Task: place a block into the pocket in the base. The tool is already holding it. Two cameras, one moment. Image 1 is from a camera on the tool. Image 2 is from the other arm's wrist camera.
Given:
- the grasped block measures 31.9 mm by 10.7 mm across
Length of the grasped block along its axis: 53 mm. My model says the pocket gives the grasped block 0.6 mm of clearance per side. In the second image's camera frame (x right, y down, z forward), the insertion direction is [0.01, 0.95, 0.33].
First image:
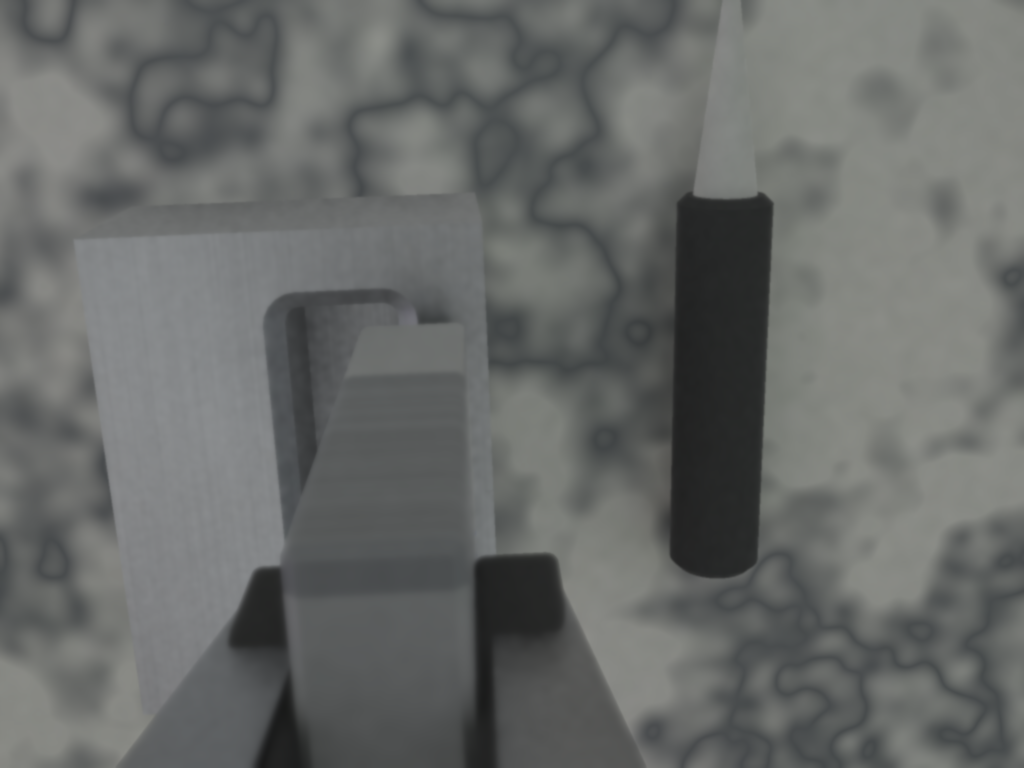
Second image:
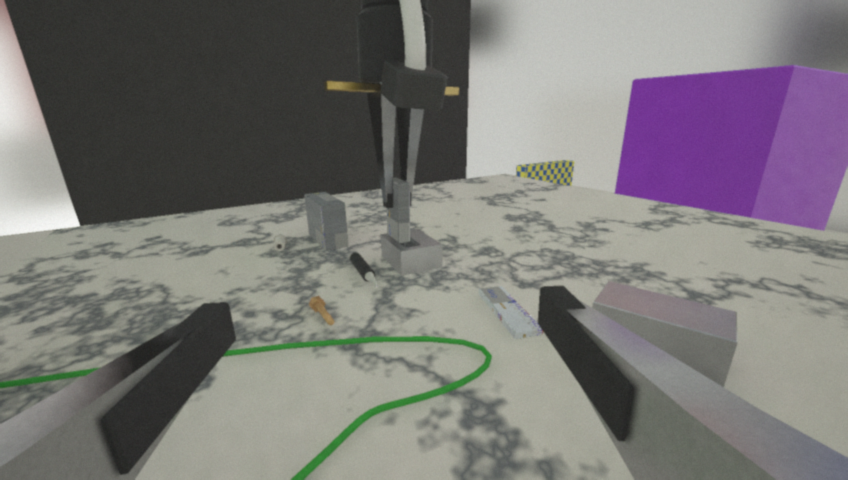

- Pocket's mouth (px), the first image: [351, 458]
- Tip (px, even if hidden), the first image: [421, 470]
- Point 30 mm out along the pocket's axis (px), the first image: [326, 585]
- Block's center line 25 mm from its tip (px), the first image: [411, 576]
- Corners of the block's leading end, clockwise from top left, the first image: [367, 332], [458, 328], [471, 598], [387, 603]
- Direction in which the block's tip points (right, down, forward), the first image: [-0.05, -0.29, 0.96]
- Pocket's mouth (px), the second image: [405, 240]
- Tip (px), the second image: [398, 237]
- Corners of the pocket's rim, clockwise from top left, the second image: [393, 236], [405, 234], [418, 244], [406, 246]
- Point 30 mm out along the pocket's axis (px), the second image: [404, 209]
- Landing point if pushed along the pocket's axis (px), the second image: [398, 241]
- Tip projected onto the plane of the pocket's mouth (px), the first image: [422, 457]
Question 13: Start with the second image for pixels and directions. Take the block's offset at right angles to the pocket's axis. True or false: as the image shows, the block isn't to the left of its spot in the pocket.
False
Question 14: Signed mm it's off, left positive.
7 mm
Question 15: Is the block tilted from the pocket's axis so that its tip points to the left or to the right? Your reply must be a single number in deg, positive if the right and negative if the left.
-1
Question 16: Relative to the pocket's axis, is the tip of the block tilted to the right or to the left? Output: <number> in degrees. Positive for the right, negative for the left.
-1
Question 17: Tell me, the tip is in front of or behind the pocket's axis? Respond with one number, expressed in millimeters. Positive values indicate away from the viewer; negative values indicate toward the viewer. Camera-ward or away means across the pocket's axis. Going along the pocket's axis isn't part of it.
-3
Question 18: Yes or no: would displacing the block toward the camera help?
No
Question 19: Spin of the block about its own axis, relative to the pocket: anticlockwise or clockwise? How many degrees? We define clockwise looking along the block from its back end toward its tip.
0 deg
